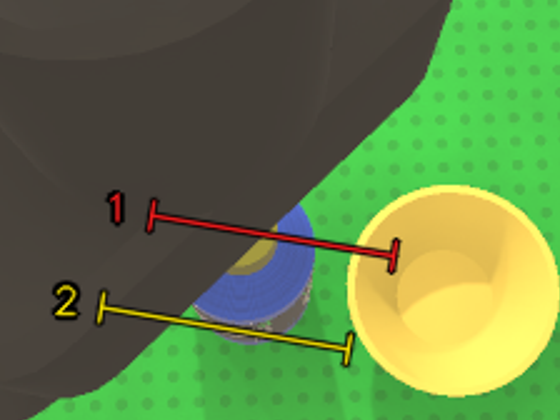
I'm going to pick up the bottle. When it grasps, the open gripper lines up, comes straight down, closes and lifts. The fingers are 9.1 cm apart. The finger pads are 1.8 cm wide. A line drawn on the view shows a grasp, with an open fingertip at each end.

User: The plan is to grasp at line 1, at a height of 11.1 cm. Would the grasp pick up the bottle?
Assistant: Yes.
